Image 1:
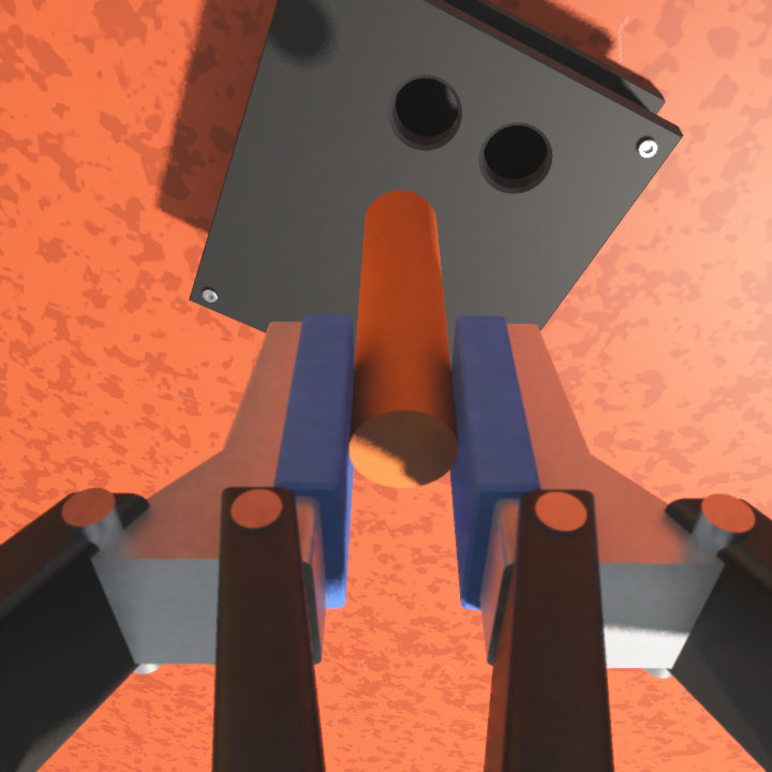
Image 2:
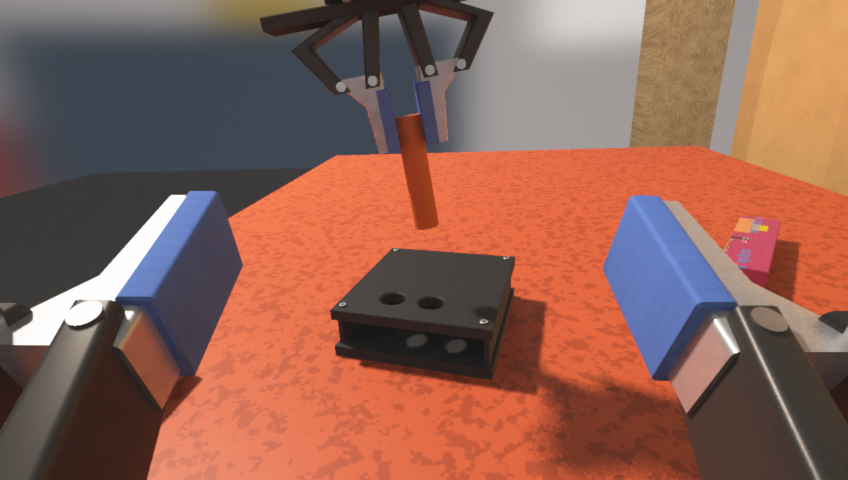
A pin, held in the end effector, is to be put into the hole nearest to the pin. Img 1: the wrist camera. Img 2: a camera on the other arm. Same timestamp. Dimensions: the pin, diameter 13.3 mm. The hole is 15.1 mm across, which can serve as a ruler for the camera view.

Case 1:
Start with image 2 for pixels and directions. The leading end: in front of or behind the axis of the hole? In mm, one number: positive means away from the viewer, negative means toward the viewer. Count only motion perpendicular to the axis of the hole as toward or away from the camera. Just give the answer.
5

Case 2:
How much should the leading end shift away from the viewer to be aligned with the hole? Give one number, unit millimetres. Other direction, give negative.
-5
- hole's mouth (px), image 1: (424, 113)
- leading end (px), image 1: (400, 224)
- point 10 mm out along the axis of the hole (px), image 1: (420, 129)
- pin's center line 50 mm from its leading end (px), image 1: (403, 401)
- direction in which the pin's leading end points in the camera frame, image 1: [0.00, -0.64, 0.77]
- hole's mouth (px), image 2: (431, 302)
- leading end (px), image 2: (427, 225)
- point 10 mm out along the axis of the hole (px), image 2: (430, 286)
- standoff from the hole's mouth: 45 mm
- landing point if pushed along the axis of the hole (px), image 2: (430, 298)
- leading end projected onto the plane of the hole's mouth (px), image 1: (423, 137)
